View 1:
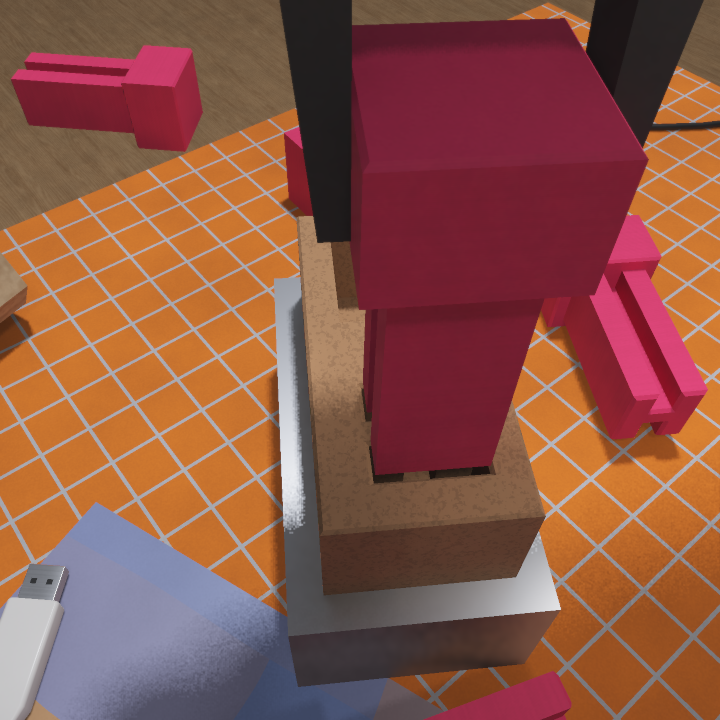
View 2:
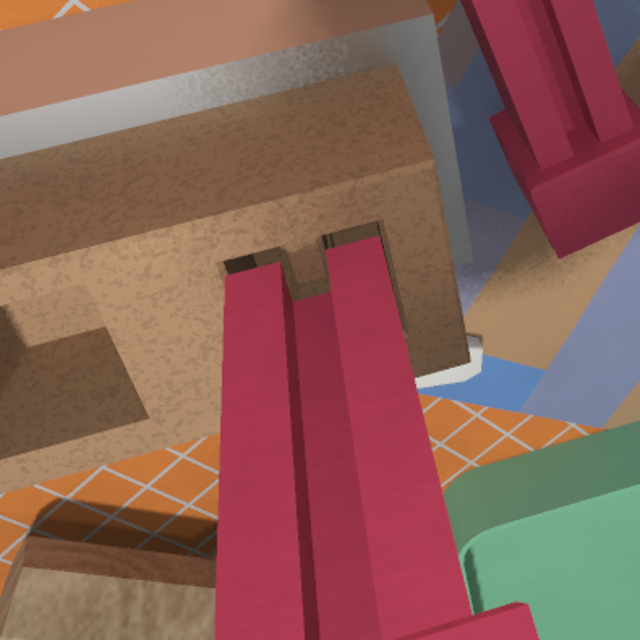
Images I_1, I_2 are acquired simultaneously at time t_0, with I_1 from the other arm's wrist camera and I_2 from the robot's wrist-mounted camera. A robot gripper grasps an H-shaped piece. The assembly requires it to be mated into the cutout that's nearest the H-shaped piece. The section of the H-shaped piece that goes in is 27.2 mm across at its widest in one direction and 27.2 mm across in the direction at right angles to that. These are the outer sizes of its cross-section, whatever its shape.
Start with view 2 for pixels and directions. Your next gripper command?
It's lined up and straight, so slide it straight in.

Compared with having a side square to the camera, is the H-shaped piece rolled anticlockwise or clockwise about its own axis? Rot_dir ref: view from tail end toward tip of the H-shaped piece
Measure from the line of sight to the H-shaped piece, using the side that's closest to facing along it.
Anticlockwise

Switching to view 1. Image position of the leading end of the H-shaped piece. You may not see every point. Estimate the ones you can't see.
(423, 424)

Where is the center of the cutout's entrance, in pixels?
(423, 427)

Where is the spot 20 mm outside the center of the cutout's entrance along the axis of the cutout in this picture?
(431, 377)

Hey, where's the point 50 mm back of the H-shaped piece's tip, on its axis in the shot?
(447, 277)

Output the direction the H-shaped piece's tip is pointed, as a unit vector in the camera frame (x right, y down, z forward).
[-0.02, 0.62, 0.79]

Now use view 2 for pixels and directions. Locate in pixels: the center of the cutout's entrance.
(318, 301)

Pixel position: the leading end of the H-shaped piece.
(318, 306)

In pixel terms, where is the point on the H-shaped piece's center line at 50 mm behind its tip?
(356, 615)

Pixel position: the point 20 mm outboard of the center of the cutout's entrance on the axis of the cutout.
(329, 395)

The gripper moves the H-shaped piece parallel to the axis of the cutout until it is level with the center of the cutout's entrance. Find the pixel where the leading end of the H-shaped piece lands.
(318, 302)

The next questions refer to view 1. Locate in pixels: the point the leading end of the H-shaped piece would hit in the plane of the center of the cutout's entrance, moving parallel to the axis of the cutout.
(423, 427)
